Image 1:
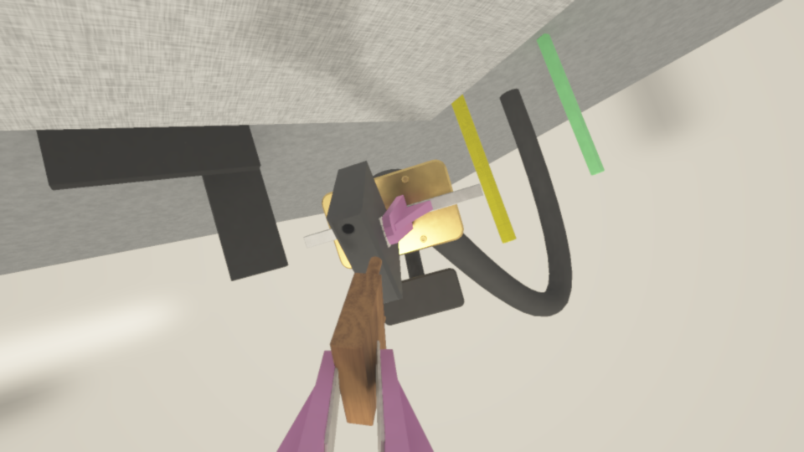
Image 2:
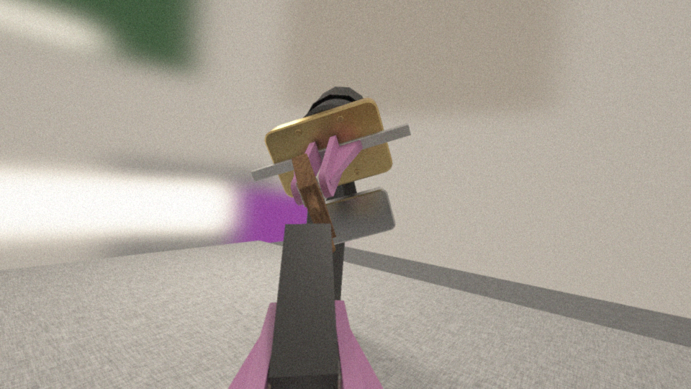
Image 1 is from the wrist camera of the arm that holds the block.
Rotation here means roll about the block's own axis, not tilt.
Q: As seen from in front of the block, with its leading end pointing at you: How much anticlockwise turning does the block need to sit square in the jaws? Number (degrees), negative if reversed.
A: +5
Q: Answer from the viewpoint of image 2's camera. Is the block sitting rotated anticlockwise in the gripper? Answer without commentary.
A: No
